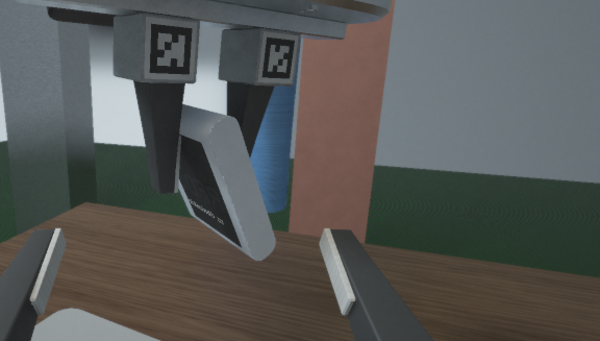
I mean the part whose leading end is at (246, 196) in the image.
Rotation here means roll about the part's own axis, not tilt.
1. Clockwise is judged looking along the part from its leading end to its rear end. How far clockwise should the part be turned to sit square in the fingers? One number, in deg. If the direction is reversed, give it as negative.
27.5
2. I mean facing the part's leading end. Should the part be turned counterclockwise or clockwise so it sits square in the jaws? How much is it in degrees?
Clockwise, 27.5°
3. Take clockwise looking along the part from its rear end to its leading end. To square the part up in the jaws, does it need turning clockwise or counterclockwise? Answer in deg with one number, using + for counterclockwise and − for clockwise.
27.5
